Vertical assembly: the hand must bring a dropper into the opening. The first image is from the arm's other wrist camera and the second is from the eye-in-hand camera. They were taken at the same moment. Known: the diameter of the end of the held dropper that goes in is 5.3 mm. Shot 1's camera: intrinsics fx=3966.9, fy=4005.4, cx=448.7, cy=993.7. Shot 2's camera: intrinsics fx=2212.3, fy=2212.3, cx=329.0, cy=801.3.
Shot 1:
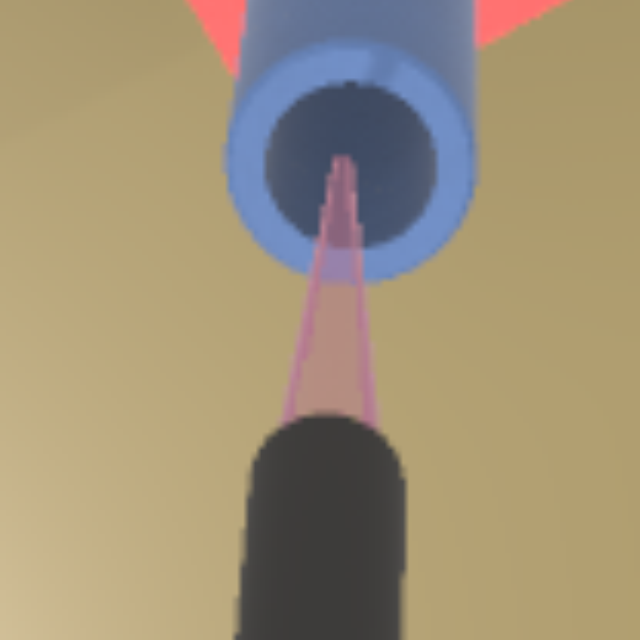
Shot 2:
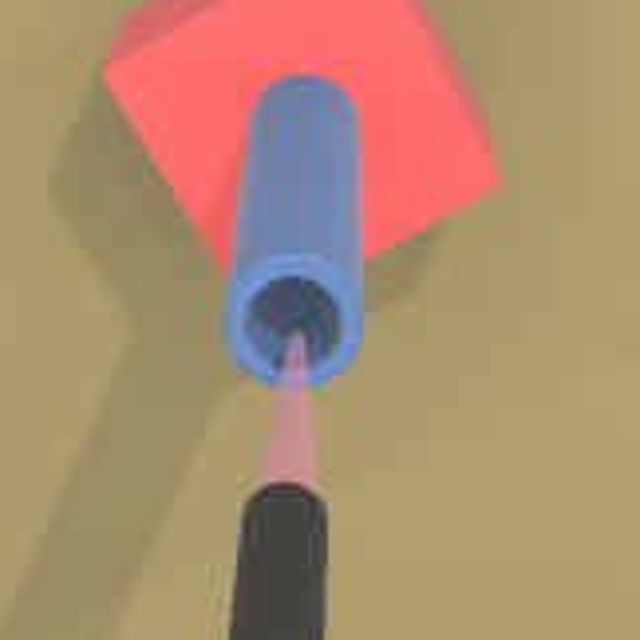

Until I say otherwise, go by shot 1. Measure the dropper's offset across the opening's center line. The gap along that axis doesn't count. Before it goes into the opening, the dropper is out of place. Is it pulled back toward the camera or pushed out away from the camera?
Pulled back
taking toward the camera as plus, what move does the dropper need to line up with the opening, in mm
-0.7 mm
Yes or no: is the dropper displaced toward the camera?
Yes
